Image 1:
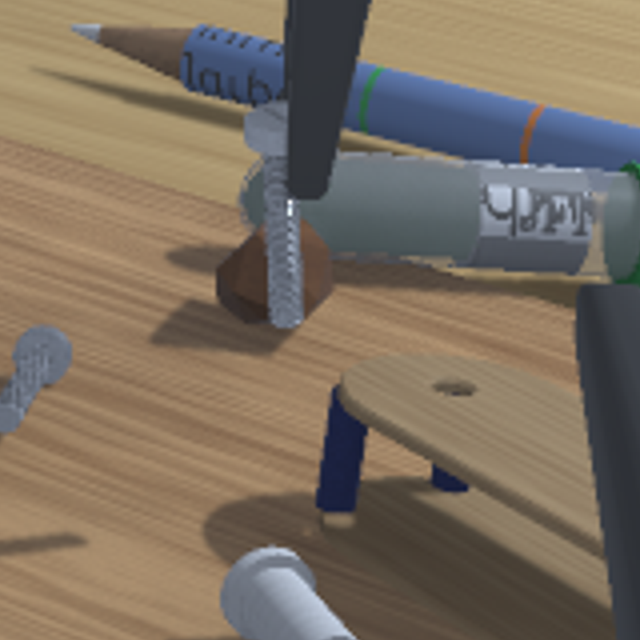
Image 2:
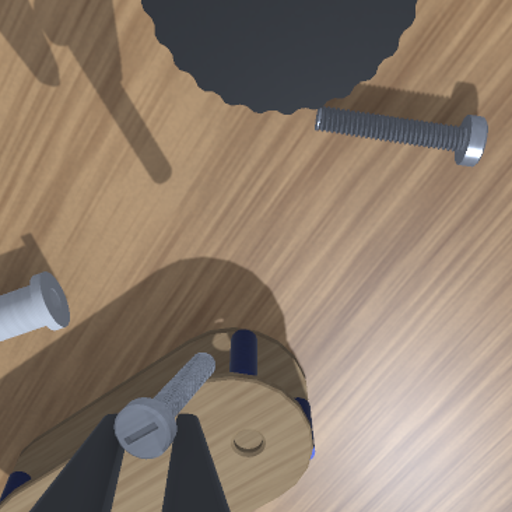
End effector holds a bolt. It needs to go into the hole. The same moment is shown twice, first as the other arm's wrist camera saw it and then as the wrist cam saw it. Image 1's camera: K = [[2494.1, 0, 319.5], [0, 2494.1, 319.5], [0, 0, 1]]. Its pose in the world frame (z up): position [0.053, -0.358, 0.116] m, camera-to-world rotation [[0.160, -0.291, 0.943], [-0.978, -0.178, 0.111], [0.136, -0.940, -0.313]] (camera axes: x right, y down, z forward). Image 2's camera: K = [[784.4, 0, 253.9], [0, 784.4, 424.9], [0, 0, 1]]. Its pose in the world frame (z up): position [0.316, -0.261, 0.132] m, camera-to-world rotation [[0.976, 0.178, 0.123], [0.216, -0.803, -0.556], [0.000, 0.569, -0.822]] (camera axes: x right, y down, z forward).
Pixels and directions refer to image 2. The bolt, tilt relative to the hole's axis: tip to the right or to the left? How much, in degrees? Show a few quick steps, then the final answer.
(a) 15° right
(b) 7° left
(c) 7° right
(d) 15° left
Tip at (204, 363)
20 mm back along its center line: (158, 413)
If it were straight, that would be at (196, 438)
The difference has a component of 38.2 px to the left
At about 7.49 px/mm, that's 38.2 / 7.49 = 5.1 mm
Its back end leans asin(5.1 / 20) = 15° that way, so its tip points to the right
Answer: a
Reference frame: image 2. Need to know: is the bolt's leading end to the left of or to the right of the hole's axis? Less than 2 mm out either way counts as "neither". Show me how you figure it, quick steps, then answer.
Tip at (204, 363), hole at (248, 443)
Gap along the axis ≈ 8.2 mm
Pushed straight in, it lands at (206, 338)
Its miss has a component of 46.7 px to the left
Scale that way ≈ 5.82 px/mm
Offset = 46.7 / 5.82 = 8.0 mm
Answer: left
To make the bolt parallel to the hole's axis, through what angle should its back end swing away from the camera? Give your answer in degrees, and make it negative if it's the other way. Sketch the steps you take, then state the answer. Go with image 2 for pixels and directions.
Tip at (204, 363)
20 mm back along its center line: (158, 413)
If it were straight, that would be at (196, 438)
The difference has a component of 19.0 px nearer to the camera
At about 6.13 px/mm, that's 19.0 / 6.13 = 3.1 mm
Its back end leans asin(3.1 / 20) = 9° that way, so its tip points further from the camera
Answer: +9
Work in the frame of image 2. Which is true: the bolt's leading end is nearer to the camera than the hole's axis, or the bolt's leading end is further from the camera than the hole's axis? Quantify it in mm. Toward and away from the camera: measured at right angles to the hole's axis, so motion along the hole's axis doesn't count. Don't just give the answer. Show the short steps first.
Image 2: tip at (204, 363), hole at (248, 443)
Image 1: tip at (286, 319), hole at (451, 386)
Let g be the gap along the axis, d the offset away from image 2's camera, and s the offset to the right in image 2
s ≈ -8.0 mm
In image 2 it looks -12.3 mm out along the axis: 0.59 g + 0.81 d + 0.04 s = -12.3
In image 1 it looks 4.4 mm out along the axis: 0.94 g + 0.03 d + 0.33 s = 4.4
Solving: g = 8.2 mm, d = -20.7 mm
Answer: 20.7 mm nearer
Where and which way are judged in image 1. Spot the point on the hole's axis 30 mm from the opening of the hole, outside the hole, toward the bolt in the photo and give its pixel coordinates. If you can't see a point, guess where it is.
(491, 143)
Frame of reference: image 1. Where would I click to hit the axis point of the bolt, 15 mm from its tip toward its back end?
(282, 206)
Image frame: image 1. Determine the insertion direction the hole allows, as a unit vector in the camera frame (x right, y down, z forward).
[-0.14, 0.94, 0.31]
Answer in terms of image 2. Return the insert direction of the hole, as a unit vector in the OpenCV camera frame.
[0.00, -0.57, 0.82]
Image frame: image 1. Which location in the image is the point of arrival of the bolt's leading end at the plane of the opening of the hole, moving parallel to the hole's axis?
(277, 386)
